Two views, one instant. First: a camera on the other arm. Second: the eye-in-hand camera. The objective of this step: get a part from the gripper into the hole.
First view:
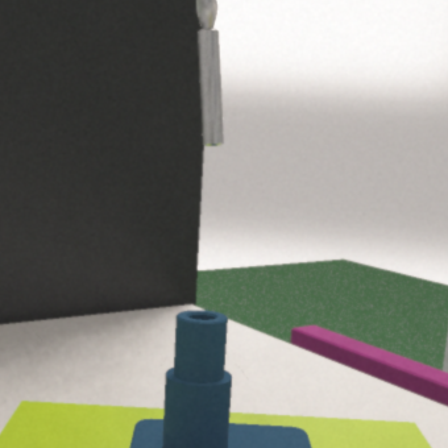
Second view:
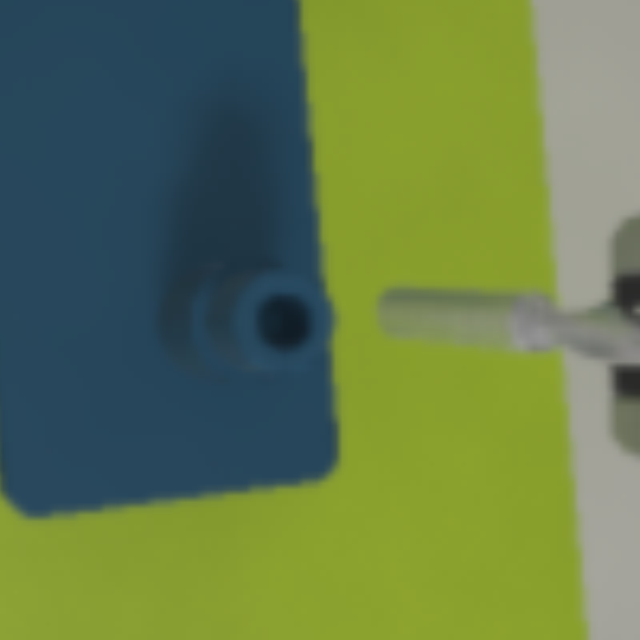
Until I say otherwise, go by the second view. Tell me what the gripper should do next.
Swing the part's back end 3° toward the top of the picture and 6° toward the viewer, pivoting on its leading end. Then guide it straight in.
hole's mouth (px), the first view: (202, 315)
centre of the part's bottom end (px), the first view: (213, 145)
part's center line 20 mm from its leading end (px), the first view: (209, 56)
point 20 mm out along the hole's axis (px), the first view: (206, 235)
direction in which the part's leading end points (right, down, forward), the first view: [0.06, 0.98, 0.19]
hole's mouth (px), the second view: (285, 320)
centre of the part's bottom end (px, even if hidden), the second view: (396, 311)
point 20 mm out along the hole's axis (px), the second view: (336, 319)
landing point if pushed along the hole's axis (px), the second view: (280, 316)
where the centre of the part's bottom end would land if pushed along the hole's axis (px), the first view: (204, 316)
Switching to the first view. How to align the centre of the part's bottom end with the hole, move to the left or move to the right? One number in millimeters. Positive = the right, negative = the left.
-1
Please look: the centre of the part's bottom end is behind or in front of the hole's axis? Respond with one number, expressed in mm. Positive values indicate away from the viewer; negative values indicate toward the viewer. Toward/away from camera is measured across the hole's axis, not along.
-1
